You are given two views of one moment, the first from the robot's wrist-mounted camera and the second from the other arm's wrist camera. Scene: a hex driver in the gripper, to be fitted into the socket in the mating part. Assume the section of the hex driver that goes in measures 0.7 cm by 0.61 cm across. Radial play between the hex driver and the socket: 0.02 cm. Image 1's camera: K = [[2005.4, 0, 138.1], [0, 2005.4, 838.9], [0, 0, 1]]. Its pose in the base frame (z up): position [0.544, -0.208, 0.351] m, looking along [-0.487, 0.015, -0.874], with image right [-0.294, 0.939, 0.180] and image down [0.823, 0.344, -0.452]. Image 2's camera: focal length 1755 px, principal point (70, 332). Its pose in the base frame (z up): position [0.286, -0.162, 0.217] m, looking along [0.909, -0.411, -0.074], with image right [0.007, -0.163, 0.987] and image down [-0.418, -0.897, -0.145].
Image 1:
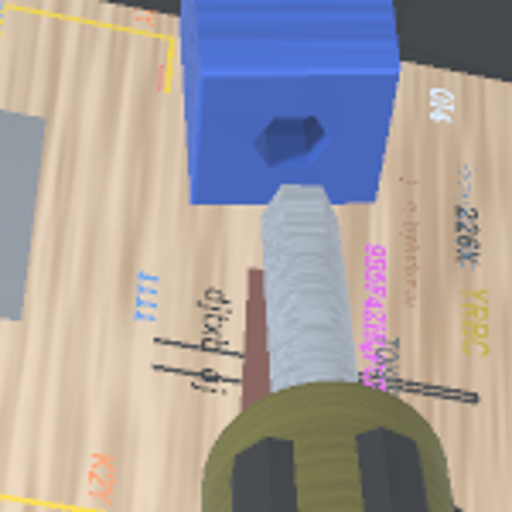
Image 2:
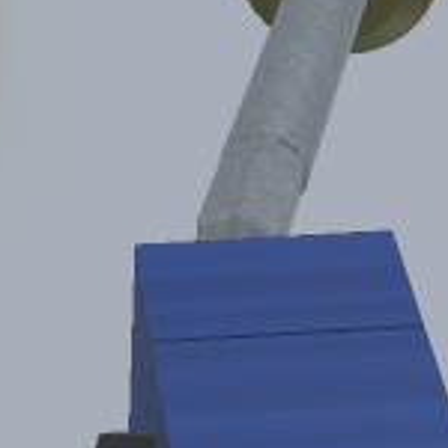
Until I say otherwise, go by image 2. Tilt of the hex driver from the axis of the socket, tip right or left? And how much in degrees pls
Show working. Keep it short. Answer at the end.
Tip at (236, 248)
30 mm back along its center line: (309, 41)
If it were straight, that would be at (181, 16)
The difference has a component of 119.6 px right
At about 11.88 px/mm, that's 119.6 / 11.88 = 10.1 mm
Its tail end leans asin(10.1 / 30) = 20° that way, so its tip points left
Answer: Left, 20°
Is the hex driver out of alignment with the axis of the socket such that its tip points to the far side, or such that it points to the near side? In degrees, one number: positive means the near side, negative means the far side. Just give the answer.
8
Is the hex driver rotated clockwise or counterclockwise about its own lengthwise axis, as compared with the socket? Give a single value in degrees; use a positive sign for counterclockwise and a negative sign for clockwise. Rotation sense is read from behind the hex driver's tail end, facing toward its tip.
0
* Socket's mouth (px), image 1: (291, 142)
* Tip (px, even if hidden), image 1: (298, 214)
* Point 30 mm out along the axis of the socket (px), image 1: (315, 407)
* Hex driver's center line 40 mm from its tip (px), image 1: (322, 461)
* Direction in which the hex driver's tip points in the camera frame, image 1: [0.01, -0.70, 0.72]
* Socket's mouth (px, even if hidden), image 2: (253, 331)
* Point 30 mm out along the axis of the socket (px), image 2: (194, 77)
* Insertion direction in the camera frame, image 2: [0.09, 0.69, -0.72]
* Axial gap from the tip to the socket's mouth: 8.7 mm
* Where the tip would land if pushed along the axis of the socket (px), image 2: (255, 330)
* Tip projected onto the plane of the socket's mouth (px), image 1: (292, 141)
